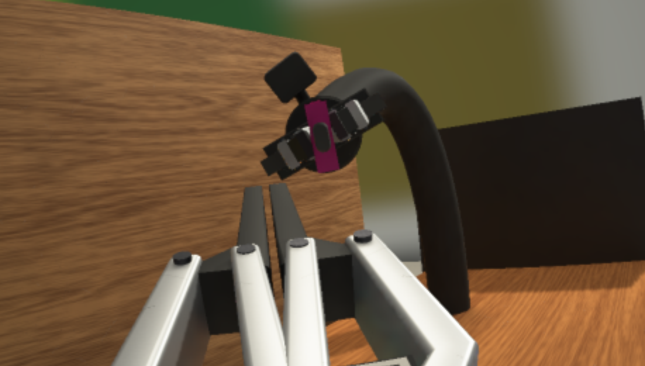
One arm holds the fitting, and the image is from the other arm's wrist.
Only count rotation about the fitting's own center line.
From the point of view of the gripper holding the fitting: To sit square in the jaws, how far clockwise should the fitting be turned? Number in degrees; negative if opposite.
19
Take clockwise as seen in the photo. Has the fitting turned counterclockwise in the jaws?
No
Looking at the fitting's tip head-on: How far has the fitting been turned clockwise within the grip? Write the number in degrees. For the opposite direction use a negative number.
19
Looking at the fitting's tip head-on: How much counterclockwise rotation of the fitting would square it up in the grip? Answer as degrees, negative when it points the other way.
19
